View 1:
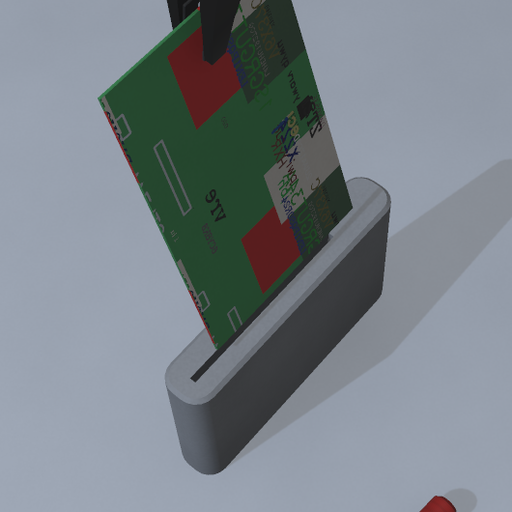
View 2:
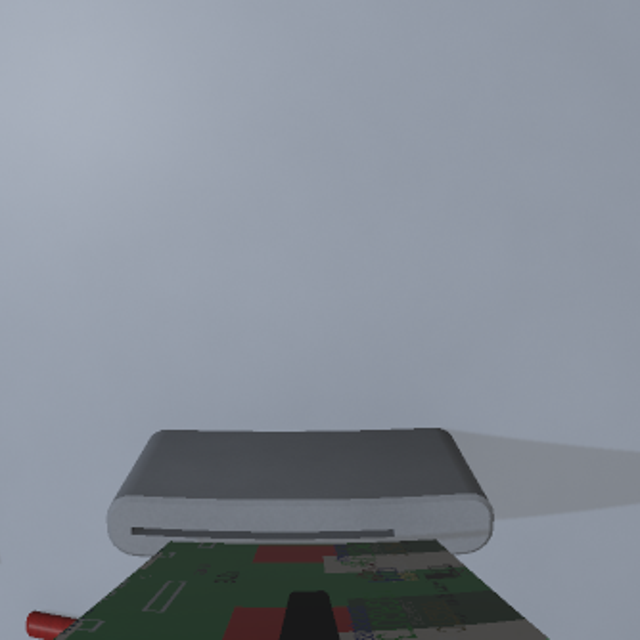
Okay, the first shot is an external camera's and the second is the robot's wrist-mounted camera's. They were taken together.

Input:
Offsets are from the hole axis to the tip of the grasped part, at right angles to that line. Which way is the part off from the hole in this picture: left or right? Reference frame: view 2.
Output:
right
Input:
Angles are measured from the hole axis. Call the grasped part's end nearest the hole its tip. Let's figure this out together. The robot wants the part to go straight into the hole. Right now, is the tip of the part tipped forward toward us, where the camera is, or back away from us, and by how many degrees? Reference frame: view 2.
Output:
Back away from us, 16.5 degrees.
